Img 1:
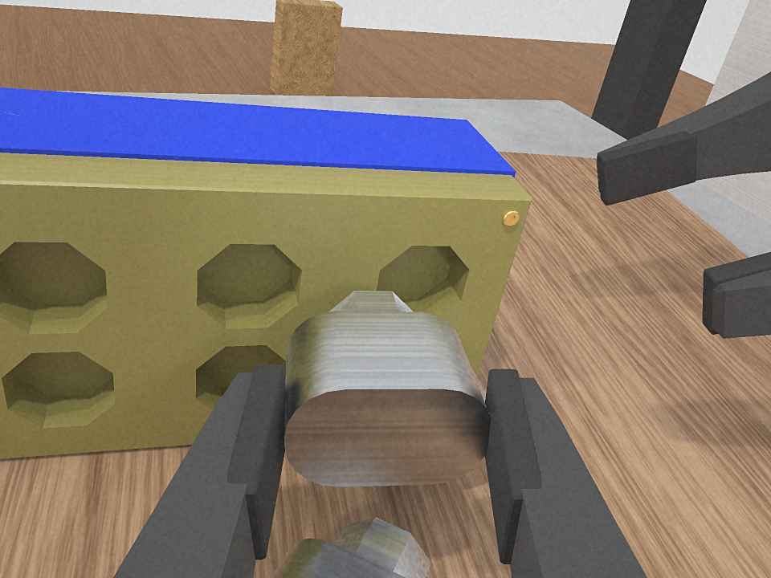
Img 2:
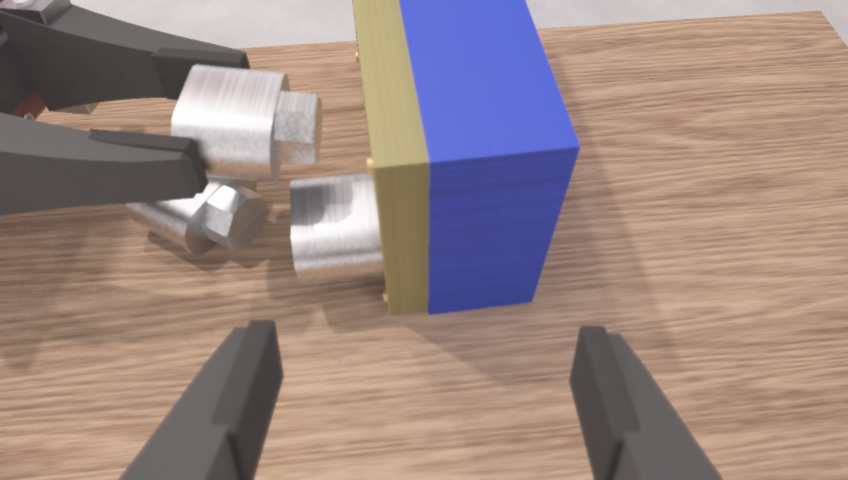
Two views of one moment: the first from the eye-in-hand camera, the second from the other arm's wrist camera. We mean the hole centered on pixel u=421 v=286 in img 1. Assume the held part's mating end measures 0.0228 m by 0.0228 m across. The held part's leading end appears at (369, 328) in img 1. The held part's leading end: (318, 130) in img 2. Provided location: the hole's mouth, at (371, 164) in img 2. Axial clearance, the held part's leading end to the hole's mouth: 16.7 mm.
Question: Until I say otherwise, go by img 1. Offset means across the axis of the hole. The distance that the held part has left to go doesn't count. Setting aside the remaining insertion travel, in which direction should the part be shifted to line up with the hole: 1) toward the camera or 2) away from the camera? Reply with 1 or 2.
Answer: 2
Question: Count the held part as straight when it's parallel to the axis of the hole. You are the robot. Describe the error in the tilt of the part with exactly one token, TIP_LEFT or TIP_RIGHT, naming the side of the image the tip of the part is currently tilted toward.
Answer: TIP_RIGHT
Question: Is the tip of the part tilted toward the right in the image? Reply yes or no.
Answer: yes
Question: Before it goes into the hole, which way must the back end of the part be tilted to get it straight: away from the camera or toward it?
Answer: The back end must be tilted 10° away from the camera.
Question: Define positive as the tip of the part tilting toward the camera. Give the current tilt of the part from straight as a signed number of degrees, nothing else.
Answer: -10
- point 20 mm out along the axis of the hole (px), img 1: (444, 329)
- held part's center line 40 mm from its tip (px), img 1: (388, 431)
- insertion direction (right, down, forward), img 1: [-0.25, -0.56, 0.79]
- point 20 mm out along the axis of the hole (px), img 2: (310, 170)
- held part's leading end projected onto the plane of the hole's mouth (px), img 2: (367, 125)
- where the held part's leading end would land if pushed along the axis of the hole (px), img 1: (355, 291)
